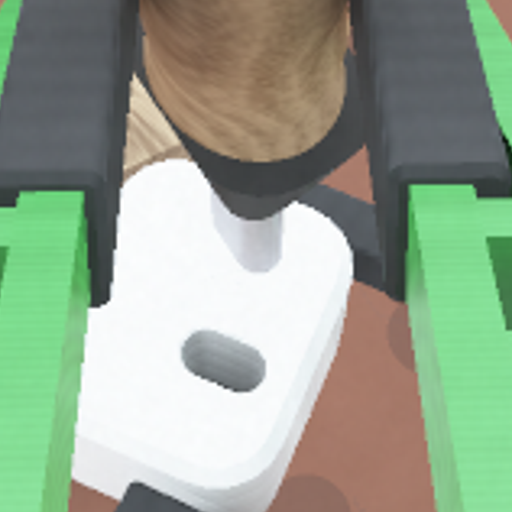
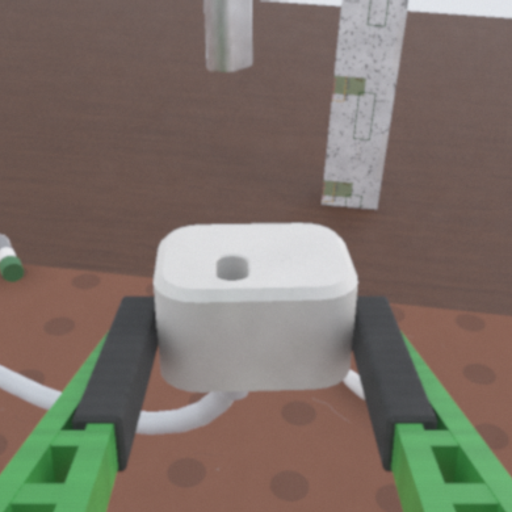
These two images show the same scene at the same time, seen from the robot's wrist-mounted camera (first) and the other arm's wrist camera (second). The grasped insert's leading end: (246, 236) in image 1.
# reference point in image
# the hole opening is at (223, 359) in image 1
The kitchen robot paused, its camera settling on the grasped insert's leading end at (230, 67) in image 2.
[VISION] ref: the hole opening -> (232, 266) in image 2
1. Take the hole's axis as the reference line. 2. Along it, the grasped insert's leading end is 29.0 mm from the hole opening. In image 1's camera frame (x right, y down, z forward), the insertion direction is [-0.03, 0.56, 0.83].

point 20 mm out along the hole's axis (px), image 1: (228, 274)
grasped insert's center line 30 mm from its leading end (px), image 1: (243, 49)
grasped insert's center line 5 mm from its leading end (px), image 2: (229, 25)
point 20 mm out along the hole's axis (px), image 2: (230, 134)
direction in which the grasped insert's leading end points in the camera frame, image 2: [0.01, 0.88, 0.48]
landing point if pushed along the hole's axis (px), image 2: (232, 271)
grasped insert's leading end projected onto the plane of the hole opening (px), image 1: (237, 365)

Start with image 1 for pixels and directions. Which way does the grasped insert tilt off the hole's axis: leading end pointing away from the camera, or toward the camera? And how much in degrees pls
0°

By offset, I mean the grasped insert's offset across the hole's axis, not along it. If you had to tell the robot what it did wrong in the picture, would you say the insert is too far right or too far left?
I'd say it's too far right.

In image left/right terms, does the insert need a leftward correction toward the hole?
Yes

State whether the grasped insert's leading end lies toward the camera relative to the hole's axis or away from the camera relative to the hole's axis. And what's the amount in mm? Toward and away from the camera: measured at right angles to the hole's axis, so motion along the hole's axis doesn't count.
toward, 0.5 mm

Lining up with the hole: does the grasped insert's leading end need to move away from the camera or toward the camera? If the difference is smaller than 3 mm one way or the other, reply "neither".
neither

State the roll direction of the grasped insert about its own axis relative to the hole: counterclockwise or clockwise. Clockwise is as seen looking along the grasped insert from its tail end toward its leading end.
clockwise

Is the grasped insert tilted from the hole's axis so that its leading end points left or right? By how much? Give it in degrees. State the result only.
right, 2°
